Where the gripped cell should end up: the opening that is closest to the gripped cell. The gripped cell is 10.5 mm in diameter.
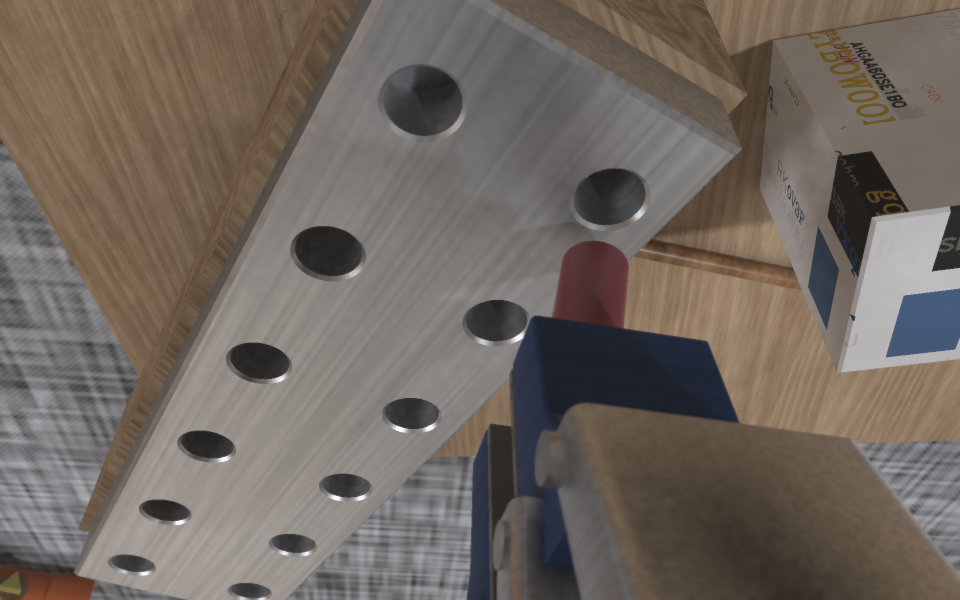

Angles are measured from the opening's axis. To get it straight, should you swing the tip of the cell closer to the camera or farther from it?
closer

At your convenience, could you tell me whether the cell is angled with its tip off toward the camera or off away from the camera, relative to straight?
Away

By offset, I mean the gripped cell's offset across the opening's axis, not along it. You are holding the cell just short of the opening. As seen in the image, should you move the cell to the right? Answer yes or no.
Yes

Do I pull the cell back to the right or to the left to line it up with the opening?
right

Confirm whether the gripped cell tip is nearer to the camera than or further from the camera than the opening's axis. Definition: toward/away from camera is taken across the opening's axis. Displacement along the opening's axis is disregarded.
further

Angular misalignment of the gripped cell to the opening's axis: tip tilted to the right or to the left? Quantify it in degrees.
right, 10°

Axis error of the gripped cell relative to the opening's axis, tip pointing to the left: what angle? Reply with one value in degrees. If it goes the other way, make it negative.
-10
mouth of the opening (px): (610, 200)
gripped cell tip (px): (595, 265)
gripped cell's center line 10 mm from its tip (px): (589, 308)
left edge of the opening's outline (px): (574, 207)
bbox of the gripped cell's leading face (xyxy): [563, 240, 627, 289]
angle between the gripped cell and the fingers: 12°
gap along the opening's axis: 6.1 mm
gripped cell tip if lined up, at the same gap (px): (615, 225)
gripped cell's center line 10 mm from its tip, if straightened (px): (602, 311)
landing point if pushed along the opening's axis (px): (591, 240)
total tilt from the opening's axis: 12°
